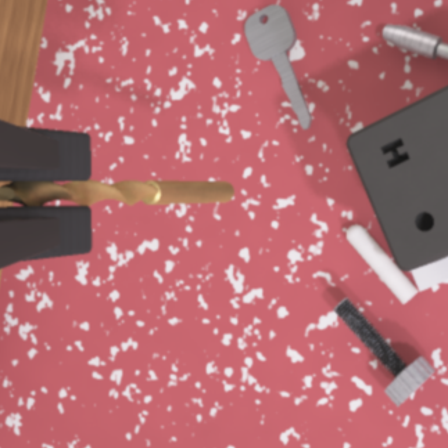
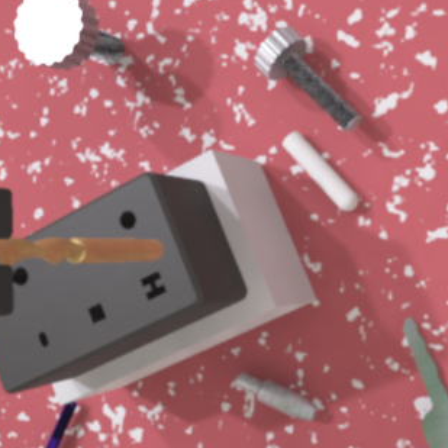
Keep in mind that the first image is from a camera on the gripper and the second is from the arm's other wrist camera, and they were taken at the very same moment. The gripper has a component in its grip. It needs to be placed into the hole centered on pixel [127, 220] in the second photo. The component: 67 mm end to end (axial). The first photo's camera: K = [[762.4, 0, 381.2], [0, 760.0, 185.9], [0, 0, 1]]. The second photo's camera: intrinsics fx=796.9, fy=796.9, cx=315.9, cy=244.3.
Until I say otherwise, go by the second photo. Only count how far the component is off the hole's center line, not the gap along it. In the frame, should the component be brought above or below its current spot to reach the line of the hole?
Above
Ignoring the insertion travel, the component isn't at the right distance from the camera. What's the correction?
Move it farther from the camera.
